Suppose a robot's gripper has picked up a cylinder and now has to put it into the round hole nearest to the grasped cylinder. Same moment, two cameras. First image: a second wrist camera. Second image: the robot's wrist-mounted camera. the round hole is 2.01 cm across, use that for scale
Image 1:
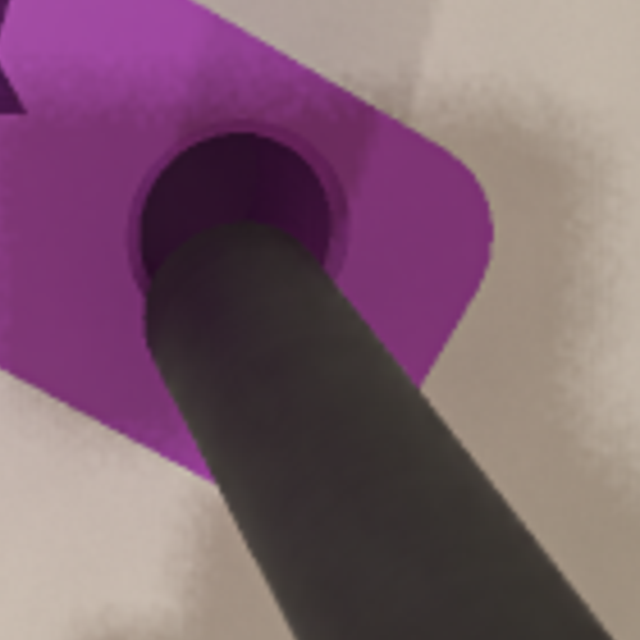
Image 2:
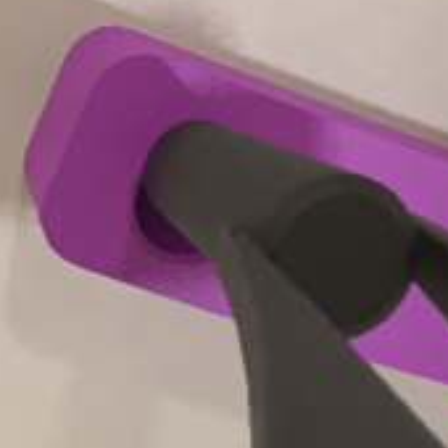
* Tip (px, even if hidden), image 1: [232, 306]
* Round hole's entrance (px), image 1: [239, 233]
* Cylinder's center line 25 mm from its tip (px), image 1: [293, 402]
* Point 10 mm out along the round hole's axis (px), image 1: [261, 252]
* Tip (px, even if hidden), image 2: [194, 171]
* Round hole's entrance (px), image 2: [190, 205]
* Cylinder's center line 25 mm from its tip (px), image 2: [221, 188]
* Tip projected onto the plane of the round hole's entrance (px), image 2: [191, 168]
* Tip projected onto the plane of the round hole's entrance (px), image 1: [227, 301]

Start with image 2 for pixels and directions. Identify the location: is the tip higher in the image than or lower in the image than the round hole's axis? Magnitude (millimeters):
7.0 mm higher

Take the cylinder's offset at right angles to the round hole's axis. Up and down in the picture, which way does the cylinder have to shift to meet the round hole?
Down

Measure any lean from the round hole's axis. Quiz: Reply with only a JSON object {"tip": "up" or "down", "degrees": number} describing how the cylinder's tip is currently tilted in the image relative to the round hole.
{"tip": "down", "degrees": 7.8}

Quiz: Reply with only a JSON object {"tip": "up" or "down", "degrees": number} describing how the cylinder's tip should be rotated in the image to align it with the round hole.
{"tip": "up", "degrees": 7.8}
